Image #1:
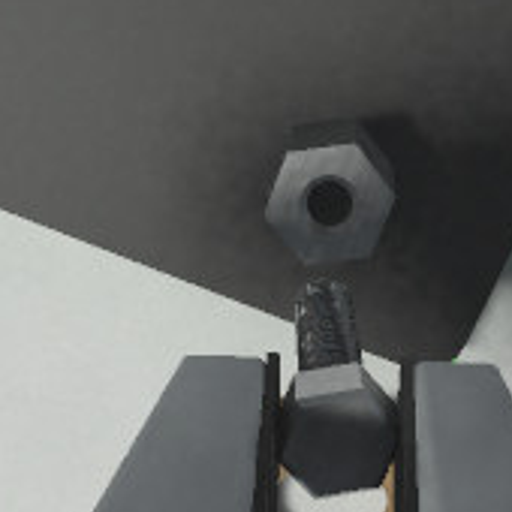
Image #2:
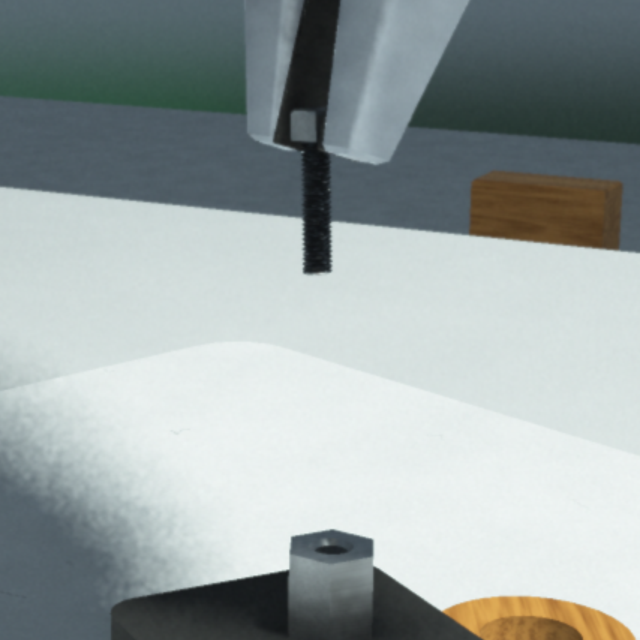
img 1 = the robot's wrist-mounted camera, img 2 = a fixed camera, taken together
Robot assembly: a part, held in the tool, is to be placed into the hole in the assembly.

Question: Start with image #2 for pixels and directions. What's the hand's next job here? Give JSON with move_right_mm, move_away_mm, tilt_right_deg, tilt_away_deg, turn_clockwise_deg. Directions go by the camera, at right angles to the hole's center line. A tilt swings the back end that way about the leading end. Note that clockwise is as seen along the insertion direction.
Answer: {"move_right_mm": 2.5, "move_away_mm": 2.6, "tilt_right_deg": 1, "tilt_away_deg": -4, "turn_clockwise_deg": 0}
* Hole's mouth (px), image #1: [329, 205]
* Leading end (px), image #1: [323, 304]
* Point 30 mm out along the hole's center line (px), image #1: [322, 310]
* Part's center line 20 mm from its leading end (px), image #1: [337, 439]
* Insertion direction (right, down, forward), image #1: [0.03, -0.44, 0.90]
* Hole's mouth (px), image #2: [331, 546]
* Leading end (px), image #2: [317, 272]
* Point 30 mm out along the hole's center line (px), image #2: [335, 333]
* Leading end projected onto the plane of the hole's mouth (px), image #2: [313, 552]
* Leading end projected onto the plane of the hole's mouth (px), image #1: [332, 169]
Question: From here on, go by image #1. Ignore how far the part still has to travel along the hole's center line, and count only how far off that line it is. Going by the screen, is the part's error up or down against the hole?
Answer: The error is up on the screen.
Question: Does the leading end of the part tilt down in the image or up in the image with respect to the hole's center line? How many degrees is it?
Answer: Up, 2°
